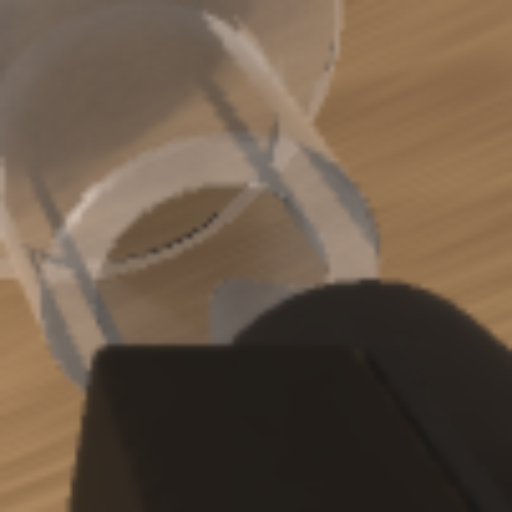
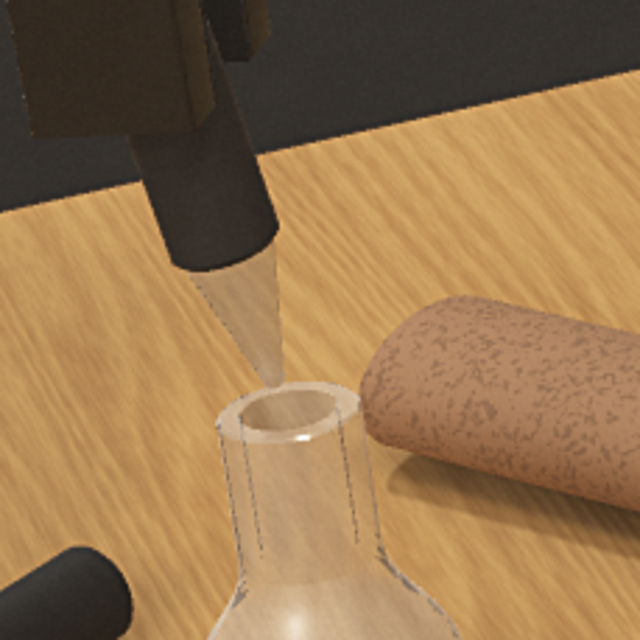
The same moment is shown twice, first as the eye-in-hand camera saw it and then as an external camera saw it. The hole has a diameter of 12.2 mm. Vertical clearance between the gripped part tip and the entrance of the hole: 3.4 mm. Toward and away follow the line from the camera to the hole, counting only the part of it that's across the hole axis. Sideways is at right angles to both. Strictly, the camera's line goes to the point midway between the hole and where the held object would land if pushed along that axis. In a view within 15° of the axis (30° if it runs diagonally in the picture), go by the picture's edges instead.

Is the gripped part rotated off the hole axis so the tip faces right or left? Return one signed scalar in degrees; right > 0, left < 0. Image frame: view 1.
-4

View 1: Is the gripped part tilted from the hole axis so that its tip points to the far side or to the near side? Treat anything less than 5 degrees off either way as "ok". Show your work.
If it were straight, the gripped part would be seen about 32° from end-on
It's seen about 23° from end-on
Its rear end leans 32 - 23 = 9° to the near side, so its tip points to the far side
So: Far side

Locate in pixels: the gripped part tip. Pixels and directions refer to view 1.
[234, 298]

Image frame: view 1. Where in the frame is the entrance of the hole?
[210, 287]

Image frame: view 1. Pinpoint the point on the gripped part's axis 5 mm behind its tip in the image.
[261, 328]

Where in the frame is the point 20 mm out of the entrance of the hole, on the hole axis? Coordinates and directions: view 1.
[323, 482]

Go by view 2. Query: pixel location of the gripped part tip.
[275, 384]

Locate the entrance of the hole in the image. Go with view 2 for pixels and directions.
[288, 410]

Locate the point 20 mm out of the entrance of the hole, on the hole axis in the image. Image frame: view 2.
[264, 259]

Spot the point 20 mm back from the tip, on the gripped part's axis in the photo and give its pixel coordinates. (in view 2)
[223, 238]

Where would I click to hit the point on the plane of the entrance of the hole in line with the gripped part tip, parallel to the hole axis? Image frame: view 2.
[280, 410]

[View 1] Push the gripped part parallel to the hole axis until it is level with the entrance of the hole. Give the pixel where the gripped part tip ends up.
[216, 269]
